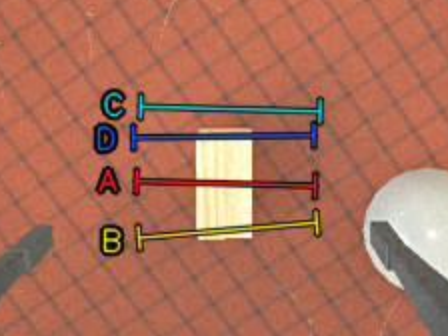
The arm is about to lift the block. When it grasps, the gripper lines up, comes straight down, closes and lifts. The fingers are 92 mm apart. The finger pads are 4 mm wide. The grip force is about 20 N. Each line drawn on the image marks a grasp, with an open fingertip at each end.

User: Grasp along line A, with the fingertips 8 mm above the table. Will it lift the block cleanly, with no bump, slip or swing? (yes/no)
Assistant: yes
